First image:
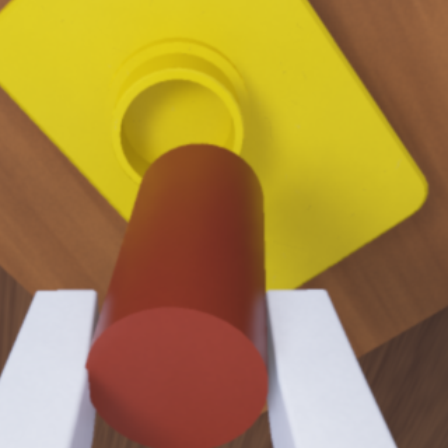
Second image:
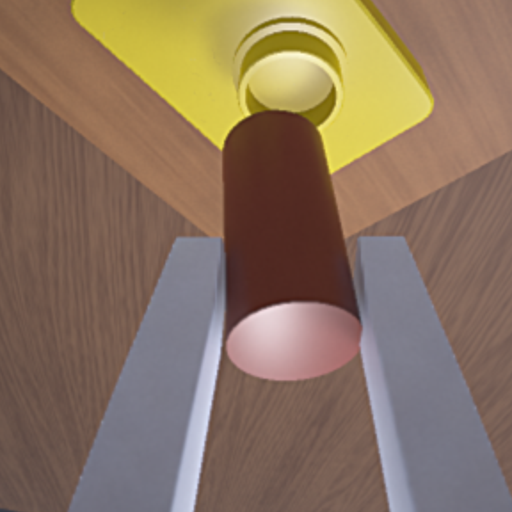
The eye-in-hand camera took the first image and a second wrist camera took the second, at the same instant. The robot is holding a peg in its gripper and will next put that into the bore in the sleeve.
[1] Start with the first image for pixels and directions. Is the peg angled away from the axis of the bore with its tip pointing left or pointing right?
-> right
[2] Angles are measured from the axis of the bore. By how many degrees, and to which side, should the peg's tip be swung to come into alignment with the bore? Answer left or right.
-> 5 degrees, left
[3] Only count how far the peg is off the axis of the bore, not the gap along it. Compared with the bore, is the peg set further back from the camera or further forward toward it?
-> Further back
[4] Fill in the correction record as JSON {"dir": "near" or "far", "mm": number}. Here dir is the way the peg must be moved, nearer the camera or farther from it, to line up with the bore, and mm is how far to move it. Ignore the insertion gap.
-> {"dir": "near", "mm": 2.4}
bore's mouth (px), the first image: [177, 136]
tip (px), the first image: [200, 203]
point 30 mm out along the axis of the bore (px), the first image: [177, 205]
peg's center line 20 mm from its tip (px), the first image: [192, 263]
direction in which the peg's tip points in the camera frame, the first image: [0.08, -0.55, 0.83]
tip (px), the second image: [273, 151]
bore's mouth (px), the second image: [290, 97]
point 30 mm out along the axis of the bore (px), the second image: [291, 176]
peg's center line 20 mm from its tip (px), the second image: [281, 218]
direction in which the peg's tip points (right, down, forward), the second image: [-0.09, -0.73, 0.68]
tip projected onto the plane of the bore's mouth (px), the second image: [275, 89]
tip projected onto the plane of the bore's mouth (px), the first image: [197, 148]
